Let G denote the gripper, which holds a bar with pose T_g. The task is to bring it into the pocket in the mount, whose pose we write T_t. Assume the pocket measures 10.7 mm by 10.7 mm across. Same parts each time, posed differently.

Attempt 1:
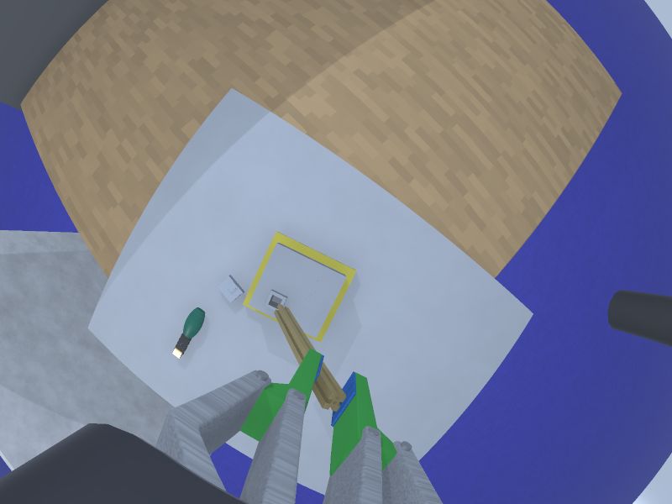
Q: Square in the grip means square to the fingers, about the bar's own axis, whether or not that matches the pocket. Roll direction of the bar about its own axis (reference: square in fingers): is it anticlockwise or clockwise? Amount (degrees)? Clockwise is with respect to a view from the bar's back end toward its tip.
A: 1° anticlockwise

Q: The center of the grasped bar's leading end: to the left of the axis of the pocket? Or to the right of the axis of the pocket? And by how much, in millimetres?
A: 8.8 mm right

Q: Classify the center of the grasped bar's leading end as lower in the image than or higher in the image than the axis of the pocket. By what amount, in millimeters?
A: 3.4 mm lower

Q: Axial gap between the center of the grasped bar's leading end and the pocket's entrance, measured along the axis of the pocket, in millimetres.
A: Can't tell exactly when looking along the axis: about 11 to 42 mm. A look from the side would help.

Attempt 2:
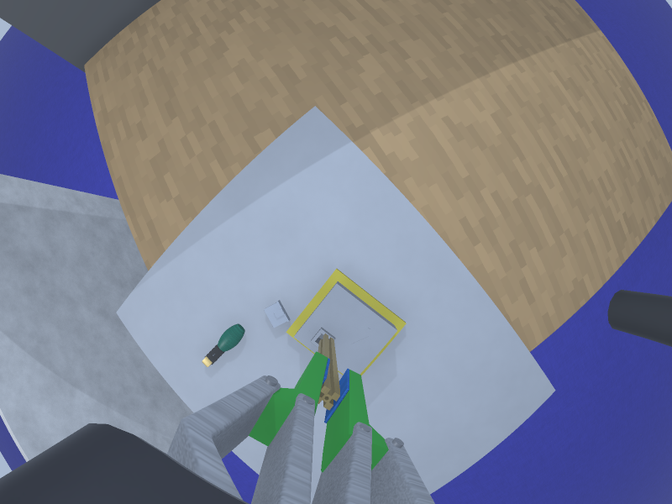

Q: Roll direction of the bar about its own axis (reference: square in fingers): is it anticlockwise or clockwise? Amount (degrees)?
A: 6° clockwise

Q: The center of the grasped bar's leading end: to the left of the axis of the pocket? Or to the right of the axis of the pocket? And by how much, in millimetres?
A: 3.4 mm right

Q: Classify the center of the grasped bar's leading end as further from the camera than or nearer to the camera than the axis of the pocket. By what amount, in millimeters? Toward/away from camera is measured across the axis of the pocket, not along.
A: 4.4 mm nearer

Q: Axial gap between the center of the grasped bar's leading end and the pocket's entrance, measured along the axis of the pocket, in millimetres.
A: Can't tell exactly from this far: about 0 to 29 mm. A closer look would settle it.

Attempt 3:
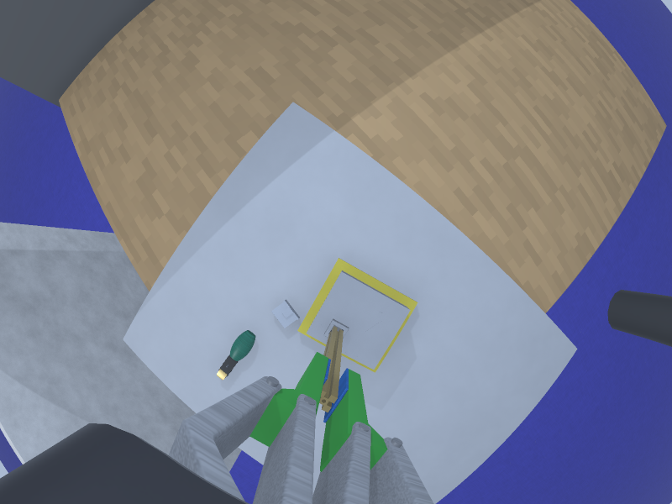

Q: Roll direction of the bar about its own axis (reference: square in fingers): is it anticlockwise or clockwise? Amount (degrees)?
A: 0°

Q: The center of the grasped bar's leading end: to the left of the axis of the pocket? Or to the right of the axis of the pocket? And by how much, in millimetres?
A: 0.0 mm

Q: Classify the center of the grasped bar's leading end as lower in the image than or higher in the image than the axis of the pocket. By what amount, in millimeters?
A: 0.0 mm

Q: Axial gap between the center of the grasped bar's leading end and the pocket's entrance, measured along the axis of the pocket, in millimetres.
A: Can't tell exactly when looking along the axis: about 0 to 22 mm. A look from the side would help.

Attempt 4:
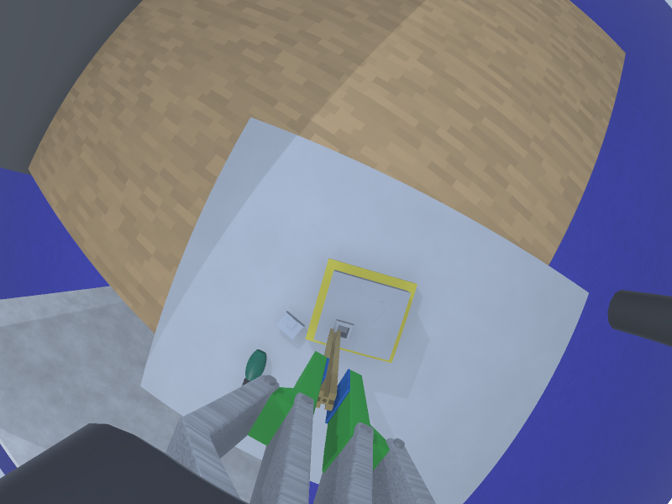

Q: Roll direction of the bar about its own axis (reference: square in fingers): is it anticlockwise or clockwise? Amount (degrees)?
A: 15° anticlockwise

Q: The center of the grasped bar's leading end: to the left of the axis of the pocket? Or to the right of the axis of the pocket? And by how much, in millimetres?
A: 7.6 mm left

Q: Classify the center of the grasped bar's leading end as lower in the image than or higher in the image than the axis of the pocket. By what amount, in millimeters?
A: 2.7 mm lower

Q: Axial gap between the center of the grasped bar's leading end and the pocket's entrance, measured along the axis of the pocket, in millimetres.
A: Can't tell exactly when looking along the axis: about 0 to 19 mm. A look from the side would help.

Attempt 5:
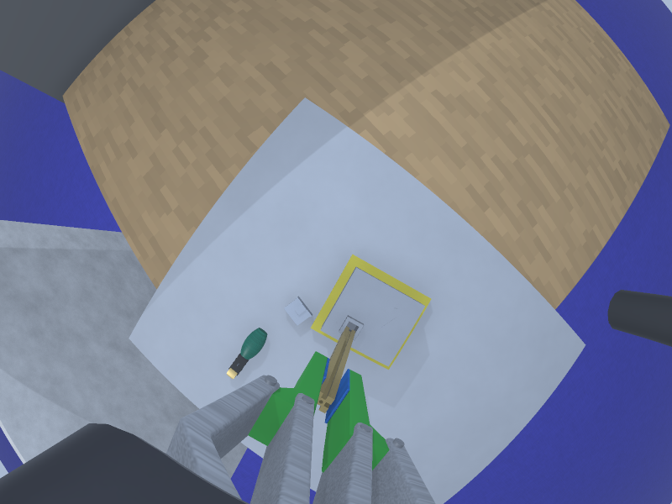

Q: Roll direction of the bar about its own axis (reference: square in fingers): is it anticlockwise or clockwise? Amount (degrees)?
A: 0°

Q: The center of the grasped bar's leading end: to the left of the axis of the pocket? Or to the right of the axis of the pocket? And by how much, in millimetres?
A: 2.7 mm left

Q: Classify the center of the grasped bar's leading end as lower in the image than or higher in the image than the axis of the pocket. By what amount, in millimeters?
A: 3.9 mm lower

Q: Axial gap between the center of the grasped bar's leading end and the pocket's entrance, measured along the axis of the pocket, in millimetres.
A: Can't tell exactly when looking along the axis: about 0 to 20 mm. A look from the side would help.

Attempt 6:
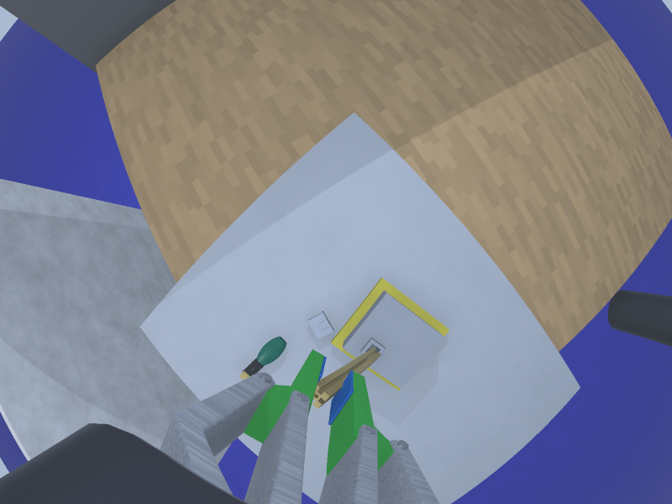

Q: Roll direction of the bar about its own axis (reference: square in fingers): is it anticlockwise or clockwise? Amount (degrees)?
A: 9° clockwise

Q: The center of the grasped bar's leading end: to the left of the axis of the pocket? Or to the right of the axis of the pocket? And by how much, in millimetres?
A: 0.1 mm left

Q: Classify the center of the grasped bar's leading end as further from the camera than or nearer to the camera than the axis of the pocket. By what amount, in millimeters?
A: 0.2 mm nearer

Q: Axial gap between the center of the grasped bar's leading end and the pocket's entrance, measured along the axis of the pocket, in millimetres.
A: Can't tell exactly from this far: about 1 to 32 mm. A closer look would settle it.

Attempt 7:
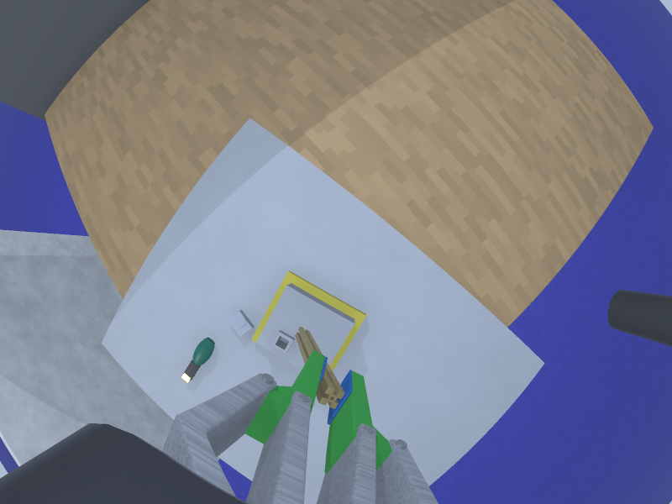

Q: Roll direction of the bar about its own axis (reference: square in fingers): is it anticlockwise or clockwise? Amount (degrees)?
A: 1° anticlockwise

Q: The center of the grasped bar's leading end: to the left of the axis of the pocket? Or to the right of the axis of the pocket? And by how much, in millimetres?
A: 22.0 mm right

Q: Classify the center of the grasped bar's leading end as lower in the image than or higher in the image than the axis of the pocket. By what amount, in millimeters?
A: 14.1 mm higher

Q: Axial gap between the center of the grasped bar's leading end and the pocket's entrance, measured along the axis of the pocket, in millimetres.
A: Can't tell exactly from this far: about 1 to 33 mm. A closer look would settle it.

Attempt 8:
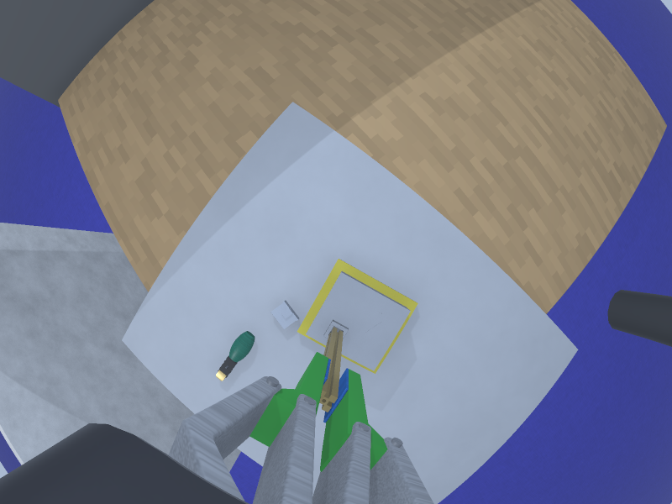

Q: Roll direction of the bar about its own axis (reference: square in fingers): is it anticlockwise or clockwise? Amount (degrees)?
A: 0°

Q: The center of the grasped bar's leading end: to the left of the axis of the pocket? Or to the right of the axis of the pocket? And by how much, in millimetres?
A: 0.0 mm

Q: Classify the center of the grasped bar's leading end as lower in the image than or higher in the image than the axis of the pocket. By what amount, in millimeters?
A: 0.4 mm lower

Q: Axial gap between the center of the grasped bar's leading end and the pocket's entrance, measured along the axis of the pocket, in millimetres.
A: Can't tell exactly when looking along the axis: about 0 to 20 mm. A look from the side would help.
